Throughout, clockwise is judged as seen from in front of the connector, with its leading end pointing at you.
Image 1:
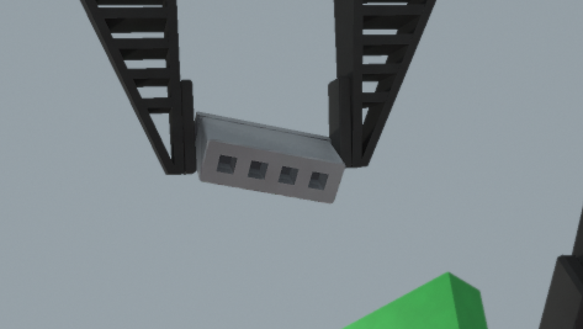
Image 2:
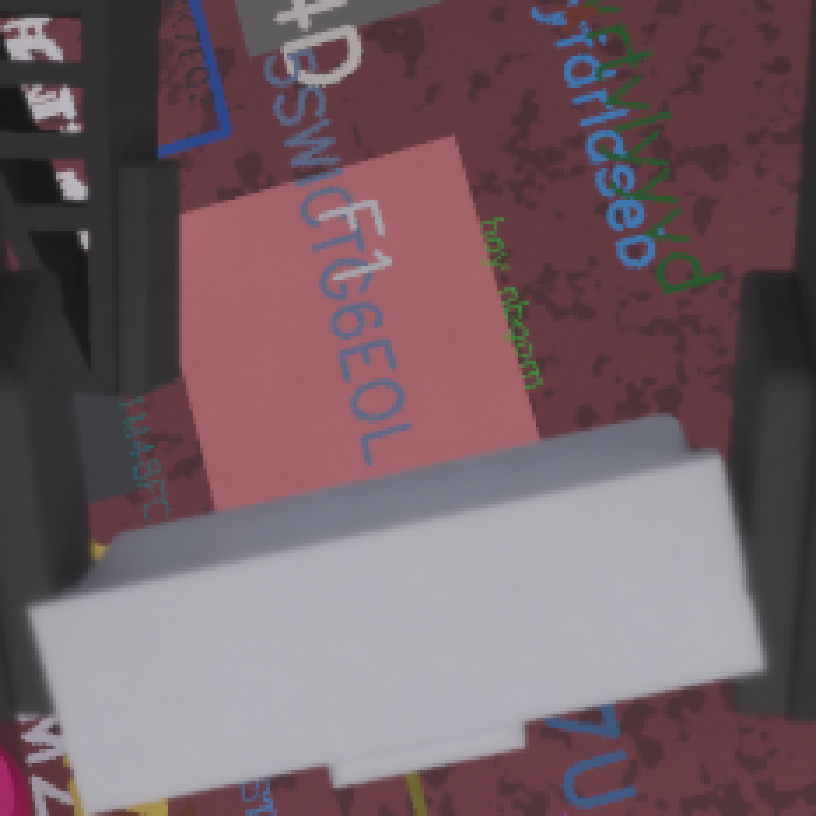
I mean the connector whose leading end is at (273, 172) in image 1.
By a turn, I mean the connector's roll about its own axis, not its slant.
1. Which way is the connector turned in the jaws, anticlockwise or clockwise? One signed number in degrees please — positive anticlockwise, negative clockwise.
-13

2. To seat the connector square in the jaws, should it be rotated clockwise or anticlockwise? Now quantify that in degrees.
anticlockwise, 13°
